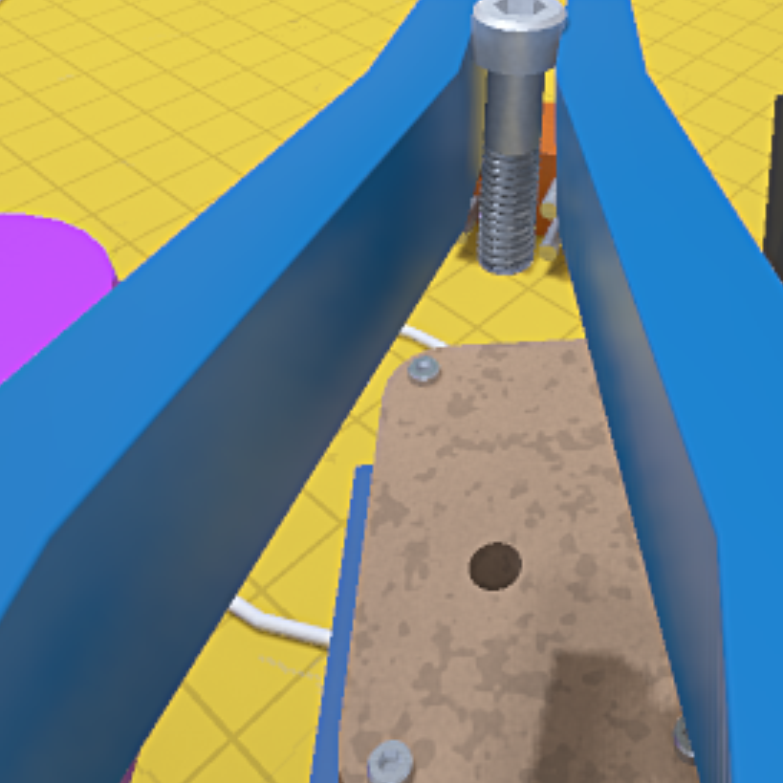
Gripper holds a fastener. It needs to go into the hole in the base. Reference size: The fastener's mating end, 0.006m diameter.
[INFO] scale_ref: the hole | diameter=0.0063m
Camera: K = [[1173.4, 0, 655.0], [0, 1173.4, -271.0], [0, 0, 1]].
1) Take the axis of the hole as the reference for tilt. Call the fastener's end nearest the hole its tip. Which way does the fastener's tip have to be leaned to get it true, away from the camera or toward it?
Away

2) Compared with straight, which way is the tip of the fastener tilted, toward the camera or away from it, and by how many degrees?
Toward the camera, 3°

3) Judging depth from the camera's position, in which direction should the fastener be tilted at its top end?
Toward the camera's position

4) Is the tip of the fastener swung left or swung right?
It's swung left.

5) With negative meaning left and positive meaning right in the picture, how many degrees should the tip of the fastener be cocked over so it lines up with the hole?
2°

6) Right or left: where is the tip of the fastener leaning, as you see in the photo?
left

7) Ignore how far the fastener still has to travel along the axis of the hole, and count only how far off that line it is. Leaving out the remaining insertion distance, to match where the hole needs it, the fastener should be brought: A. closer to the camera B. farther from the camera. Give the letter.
B

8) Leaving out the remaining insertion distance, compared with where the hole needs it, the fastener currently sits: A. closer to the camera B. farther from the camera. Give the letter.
A

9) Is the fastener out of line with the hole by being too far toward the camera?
Yes
